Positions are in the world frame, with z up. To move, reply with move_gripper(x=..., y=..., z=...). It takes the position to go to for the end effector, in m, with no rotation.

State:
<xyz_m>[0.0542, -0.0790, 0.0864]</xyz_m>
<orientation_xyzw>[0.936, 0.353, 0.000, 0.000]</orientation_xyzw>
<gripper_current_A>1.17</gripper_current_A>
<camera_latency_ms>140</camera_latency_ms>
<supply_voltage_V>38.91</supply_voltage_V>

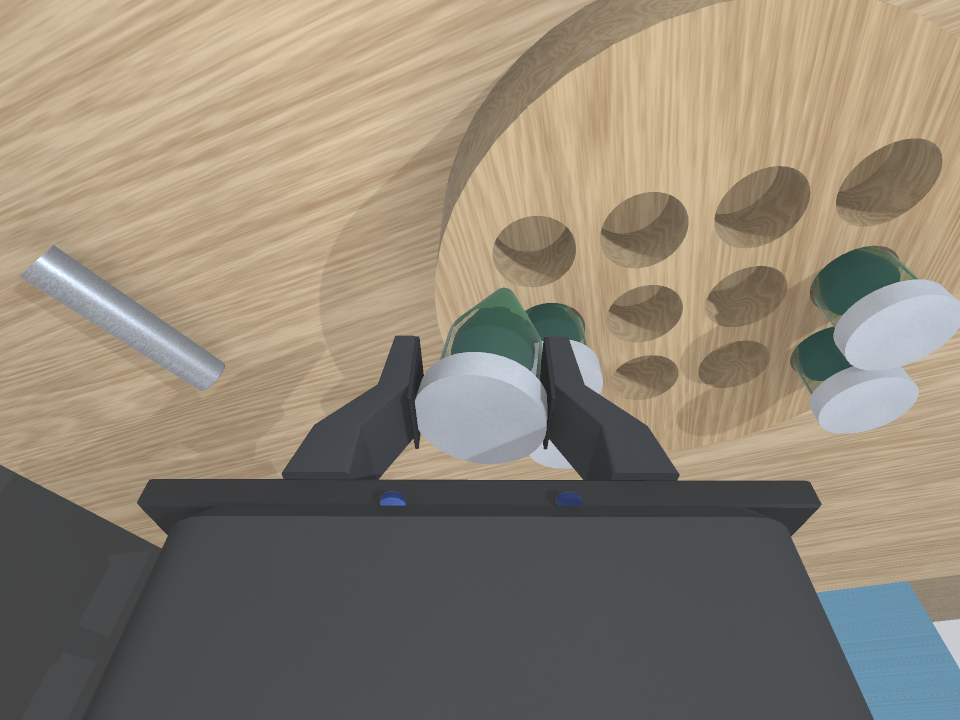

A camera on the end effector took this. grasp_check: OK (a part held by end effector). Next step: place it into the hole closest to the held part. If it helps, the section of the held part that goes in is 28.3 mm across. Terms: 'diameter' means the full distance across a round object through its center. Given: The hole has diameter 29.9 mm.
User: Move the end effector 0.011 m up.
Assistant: move_gripper(x=0.0542, y=-0.0790, z=0.0974)

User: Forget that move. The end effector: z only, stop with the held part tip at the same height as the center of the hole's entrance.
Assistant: move_gripper(x=0.0542, y=-0.0790, z=0.0654)
